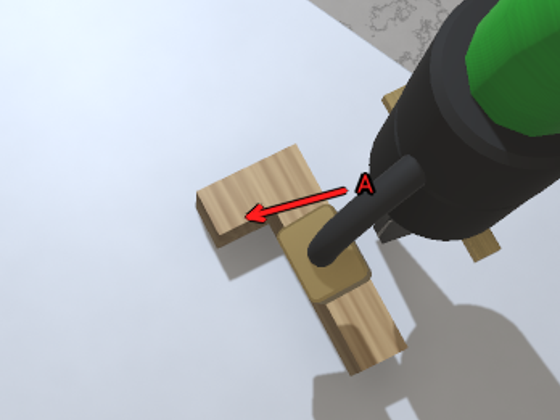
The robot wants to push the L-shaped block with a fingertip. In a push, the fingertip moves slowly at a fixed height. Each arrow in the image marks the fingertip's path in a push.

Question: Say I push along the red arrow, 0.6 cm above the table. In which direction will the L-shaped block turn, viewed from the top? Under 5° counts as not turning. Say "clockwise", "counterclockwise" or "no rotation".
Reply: counterclockwise
